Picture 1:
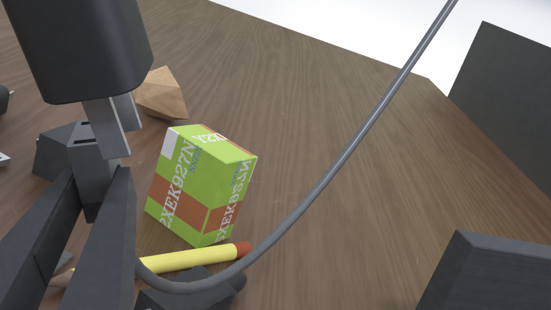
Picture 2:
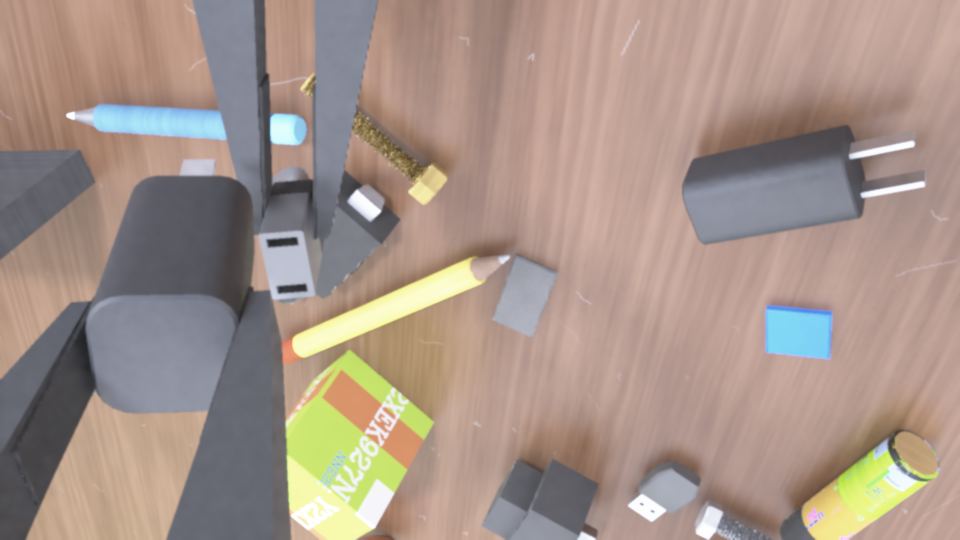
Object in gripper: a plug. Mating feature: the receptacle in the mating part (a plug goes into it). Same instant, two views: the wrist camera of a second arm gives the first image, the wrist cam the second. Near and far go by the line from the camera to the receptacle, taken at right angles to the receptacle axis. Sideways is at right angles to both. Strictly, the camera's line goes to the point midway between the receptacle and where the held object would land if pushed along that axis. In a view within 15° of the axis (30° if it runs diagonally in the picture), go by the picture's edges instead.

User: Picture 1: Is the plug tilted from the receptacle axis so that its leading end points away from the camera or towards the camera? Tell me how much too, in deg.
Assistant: away, 1°
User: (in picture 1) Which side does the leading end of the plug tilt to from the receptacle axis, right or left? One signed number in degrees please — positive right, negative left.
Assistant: +7
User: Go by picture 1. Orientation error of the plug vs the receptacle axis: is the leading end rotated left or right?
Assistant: right
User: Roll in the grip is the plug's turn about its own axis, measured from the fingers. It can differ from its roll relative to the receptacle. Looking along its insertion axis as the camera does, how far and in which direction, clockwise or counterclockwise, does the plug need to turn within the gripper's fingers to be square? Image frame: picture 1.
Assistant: It needs to turn 8° counterclockwise in the fingers.
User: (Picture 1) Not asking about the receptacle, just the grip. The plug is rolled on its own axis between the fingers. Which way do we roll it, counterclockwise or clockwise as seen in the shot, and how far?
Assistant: Counterclockwise, 8°
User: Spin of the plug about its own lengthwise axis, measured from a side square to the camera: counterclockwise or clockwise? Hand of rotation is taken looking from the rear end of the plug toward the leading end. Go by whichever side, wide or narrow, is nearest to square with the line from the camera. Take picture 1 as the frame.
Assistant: clockwise
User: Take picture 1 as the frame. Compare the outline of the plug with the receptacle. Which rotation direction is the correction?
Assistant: Counterclockwise
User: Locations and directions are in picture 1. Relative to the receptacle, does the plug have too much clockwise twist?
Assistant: Yes.
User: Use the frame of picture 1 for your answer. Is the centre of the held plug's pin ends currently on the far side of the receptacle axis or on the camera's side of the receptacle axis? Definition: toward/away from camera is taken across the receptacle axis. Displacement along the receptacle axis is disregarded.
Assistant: camera's side
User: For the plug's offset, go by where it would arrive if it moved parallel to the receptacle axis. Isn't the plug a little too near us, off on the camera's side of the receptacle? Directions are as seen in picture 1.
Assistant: Yes
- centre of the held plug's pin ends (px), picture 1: (124, 143)
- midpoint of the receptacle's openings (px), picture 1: (90, 131)
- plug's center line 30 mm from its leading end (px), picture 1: (81, 25)
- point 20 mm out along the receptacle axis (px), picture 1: (74, 63)
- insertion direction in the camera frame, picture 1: [0.07, 0.88, 0.46]
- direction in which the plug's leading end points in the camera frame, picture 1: [0.17, 0.84, 0.51]
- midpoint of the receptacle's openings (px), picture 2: (287, 265)
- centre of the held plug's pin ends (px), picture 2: (201, 189)
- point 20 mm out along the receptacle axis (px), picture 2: (276, 316)
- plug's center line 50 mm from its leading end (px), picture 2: (175, 315)
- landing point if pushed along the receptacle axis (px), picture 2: (207, 175)
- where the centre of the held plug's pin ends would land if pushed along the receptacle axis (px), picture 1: (128, 166)
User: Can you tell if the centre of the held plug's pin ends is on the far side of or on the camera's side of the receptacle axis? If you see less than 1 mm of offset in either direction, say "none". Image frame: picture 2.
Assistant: camera's side
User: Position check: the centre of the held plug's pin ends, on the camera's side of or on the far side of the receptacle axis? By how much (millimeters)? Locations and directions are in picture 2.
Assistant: camera's side, 16.6 mm
